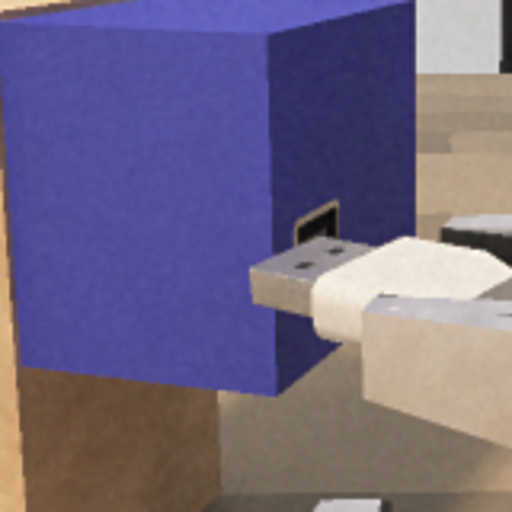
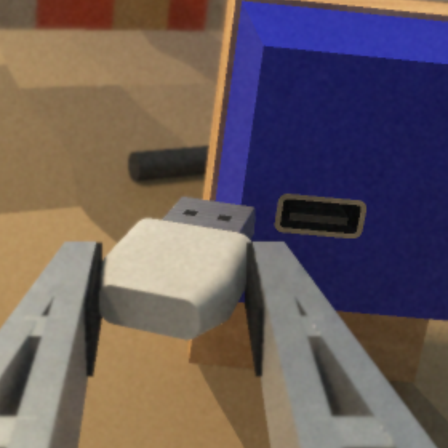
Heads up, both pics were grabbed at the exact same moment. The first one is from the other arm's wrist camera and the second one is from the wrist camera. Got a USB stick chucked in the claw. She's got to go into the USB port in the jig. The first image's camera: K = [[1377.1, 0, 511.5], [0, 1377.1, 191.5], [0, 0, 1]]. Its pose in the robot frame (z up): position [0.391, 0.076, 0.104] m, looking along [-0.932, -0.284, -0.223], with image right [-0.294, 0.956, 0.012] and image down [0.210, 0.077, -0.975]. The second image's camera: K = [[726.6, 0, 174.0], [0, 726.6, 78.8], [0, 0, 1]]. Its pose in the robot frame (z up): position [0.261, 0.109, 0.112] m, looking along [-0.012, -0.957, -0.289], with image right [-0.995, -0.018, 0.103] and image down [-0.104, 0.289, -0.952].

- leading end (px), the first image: (286, 269)
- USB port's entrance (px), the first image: (317, 235)
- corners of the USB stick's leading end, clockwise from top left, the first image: (247, 267), (320, 235), (324, 270), (251, 304)
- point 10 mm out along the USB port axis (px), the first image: (390, 241)
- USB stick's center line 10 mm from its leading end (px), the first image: (350, 282)
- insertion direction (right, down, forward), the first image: [-0.96, -0.07, 0.26]
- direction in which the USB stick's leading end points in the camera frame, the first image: [-0.81, -0.12, 0.57]
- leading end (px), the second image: (217, 214)
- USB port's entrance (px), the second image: (320, 216)
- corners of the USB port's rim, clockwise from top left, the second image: (284, 198), (361, 205), (356, 234), (279, 227)
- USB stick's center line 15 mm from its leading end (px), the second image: (187, 257)
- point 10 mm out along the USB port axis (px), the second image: (333, 247)
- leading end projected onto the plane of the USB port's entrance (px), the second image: (216, 203)
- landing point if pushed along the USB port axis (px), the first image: (258, 266)
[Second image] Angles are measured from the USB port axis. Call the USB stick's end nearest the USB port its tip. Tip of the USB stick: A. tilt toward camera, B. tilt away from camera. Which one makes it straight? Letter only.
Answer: A
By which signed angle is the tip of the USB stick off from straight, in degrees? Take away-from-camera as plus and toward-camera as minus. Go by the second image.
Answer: +9°
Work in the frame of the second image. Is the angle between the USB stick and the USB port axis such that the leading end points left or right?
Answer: right
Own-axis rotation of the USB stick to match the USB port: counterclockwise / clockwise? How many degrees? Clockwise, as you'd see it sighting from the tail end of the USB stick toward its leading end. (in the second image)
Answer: 6° clockwise
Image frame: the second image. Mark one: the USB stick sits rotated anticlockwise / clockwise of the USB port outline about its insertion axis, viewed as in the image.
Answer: anticlockwise
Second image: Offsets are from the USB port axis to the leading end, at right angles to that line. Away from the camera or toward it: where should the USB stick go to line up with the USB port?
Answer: Away from it
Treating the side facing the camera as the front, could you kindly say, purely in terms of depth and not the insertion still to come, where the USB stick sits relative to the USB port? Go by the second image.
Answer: In front of it
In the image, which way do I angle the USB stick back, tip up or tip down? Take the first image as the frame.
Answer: Tip down
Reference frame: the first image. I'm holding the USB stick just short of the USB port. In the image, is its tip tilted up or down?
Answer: Up
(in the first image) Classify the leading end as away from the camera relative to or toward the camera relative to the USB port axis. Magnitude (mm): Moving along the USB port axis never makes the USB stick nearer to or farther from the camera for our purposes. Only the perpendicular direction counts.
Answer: 16.5 mm toward
